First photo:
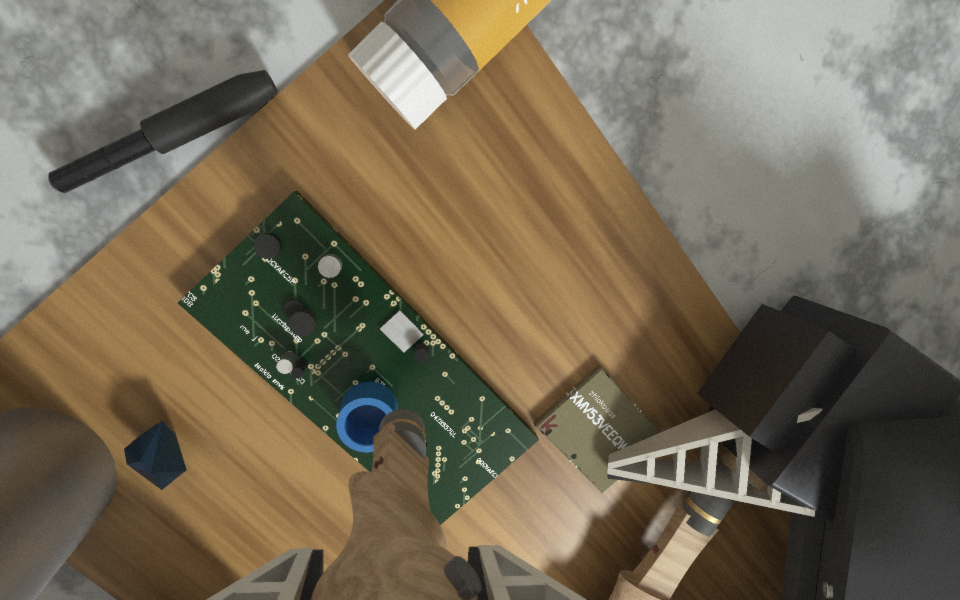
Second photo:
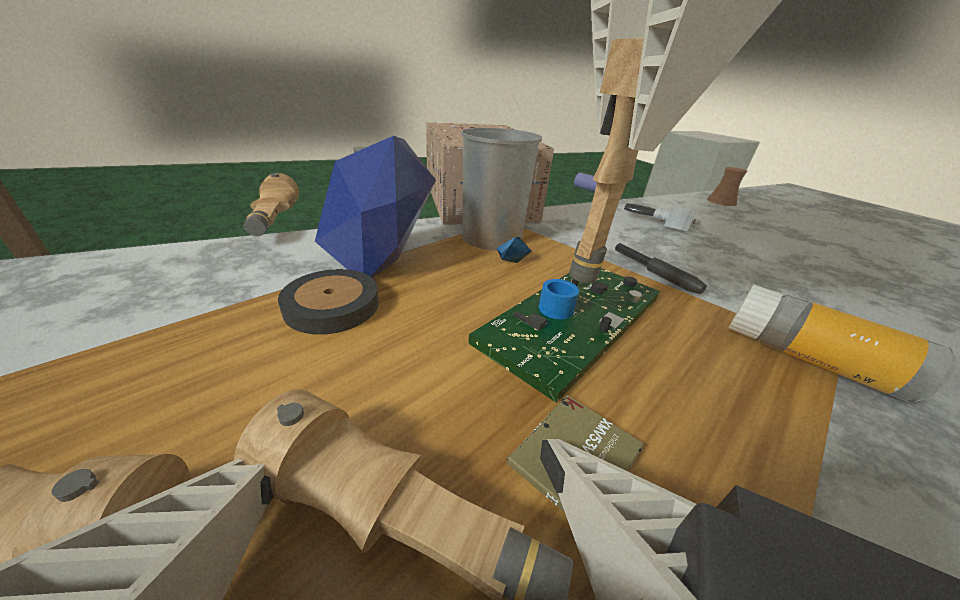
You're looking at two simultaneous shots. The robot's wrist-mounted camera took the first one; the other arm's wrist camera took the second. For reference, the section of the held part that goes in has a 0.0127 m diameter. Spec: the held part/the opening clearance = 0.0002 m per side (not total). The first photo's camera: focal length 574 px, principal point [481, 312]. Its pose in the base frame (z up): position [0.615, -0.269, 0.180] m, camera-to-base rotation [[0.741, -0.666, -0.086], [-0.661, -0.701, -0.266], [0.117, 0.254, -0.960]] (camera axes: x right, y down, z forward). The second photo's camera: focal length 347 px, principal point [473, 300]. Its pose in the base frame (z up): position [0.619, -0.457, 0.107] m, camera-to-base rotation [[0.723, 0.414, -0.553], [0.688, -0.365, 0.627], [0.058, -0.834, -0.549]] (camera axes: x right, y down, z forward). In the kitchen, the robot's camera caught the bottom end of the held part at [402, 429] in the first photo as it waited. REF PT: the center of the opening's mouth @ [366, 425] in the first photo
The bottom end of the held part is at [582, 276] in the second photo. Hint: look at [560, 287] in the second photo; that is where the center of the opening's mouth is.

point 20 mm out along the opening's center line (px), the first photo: [361, 458]
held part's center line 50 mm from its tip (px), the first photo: [398, 534]
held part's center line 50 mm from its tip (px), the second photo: [618, 160]
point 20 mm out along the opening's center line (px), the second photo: [569, 251]
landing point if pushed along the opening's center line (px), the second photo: [576, 299]
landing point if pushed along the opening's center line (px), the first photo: [402, 410]
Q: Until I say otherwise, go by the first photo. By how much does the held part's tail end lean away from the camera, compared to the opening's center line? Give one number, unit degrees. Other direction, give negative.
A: -3
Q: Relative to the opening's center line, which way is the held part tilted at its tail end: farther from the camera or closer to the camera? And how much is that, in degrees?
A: closer, 3 degrees
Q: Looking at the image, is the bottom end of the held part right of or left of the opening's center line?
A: right
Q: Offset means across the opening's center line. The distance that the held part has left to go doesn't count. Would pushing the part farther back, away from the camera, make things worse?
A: No
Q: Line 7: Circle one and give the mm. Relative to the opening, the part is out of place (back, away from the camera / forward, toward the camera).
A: Forward, toward the camera, 5.8 mm
